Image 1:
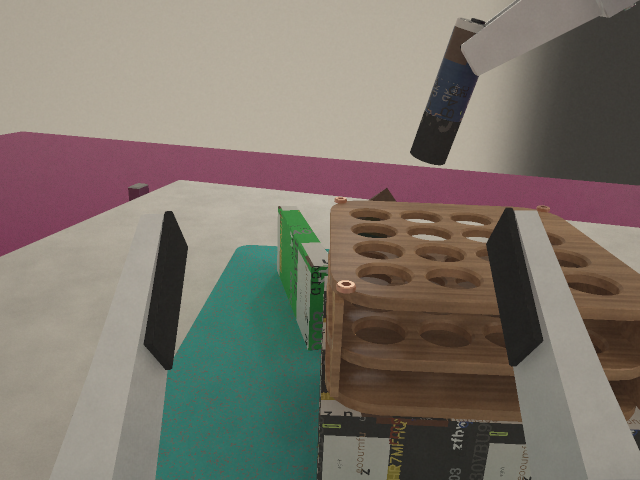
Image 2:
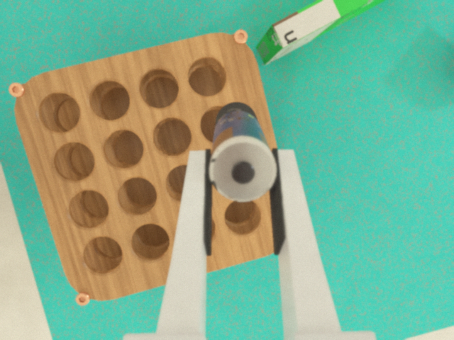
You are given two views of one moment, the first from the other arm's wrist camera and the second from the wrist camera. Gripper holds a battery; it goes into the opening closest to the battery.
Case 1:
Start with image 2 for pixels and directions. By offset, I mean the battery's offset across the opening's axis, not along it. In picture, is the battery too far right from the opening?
Yes
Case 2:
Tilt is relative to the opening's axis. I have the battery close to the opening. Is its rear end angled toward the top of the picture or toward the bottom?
Bottom
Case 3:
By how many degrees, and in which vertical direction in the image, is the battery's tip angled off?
14° up
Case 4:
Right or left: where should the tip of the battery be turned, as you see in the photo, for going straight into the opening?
left
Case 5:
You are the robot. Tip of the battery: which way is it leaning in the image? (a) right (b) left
a
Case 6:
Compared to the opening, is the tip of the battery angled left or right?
Right.
